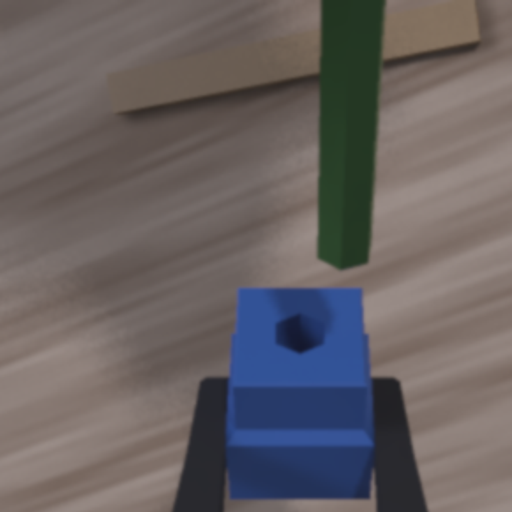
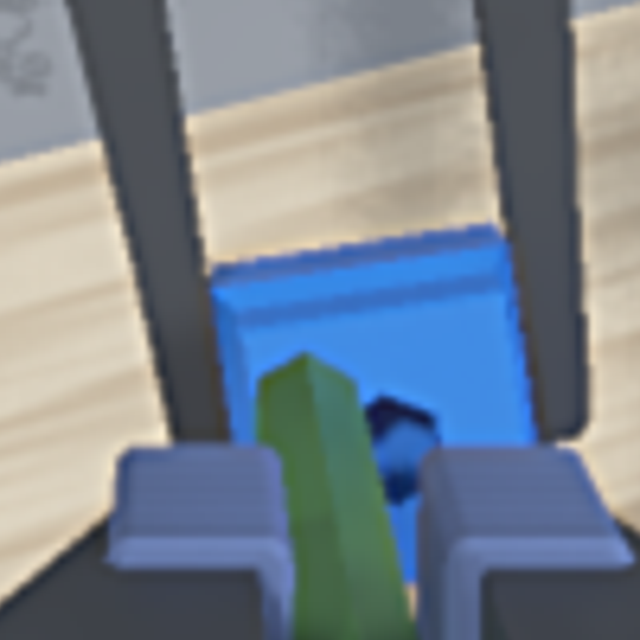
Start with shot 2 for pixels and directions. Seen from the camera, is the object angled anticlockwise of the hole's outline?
No

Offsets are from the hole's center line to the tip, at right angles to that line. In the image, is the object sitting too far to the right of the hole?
No

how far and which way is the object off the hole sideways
6.5 mm left

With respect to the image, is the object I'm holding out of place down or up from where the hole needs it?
up

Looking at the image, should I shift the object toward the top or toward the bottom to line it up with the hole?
Shift it toward the bottom of the image.

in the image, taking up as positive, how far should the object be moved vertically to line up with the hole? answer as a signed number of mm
-6.9 mm

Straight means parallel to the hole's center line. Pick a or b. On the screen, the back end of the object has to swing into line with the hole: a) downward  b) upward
b

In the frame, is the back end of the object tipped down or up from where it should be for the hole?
down

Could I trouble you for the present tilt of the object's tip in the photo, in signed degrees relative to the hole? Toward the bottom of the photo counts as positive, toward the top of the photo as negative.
-2°
